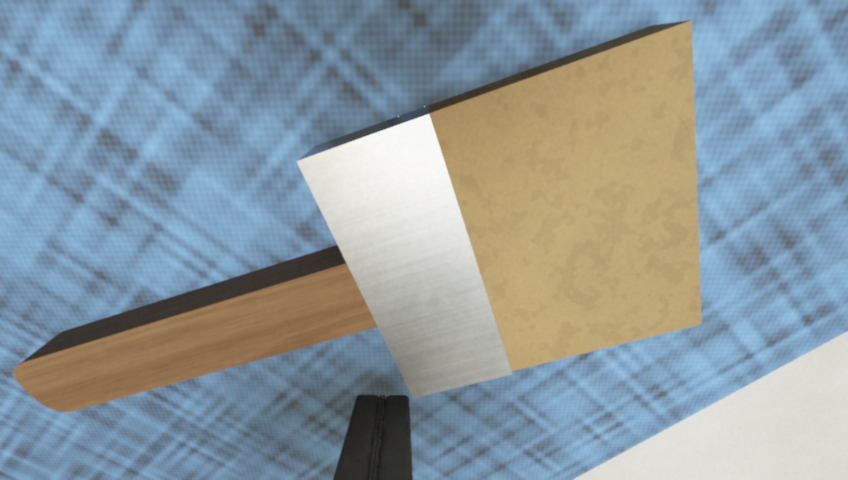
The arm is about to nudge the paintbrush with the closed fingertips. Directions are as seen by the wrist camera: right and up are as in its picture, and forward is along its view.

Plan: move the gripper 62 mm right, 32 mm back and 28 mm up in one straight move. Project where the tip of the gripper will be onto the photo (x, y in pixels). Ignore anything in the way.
(682, 358)

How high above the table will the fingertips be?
26 mm

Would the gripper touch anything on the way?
Yes

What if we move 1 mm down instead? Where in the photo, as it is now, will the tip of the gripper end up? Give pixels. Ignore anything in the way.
(383, 425)

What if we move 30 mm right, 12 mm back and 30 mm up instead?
(500, 324)

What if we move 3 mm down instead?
(383, 431)
